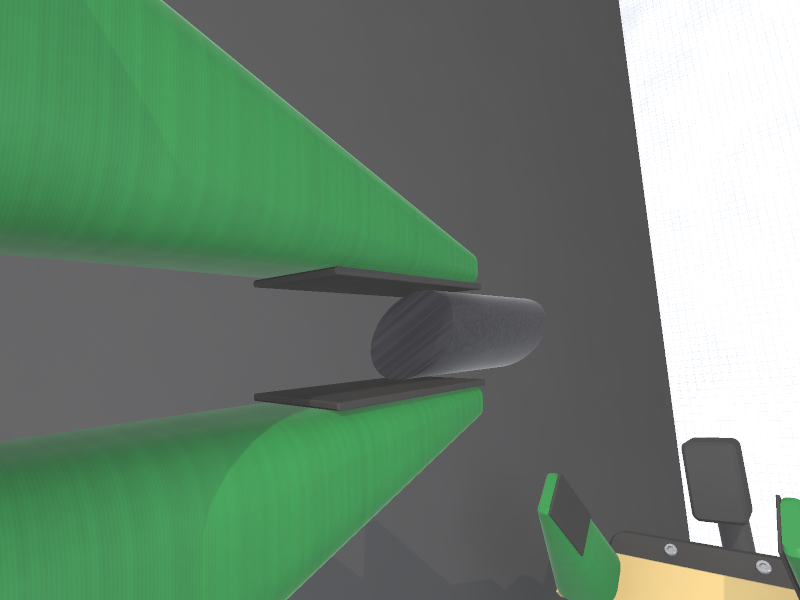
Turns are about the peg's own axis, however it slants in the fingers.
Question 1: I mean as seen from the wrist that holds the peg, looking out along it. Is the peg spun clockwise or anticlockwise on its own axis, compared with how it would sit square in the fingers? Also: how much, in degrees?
Anticlockwise, 30 deg
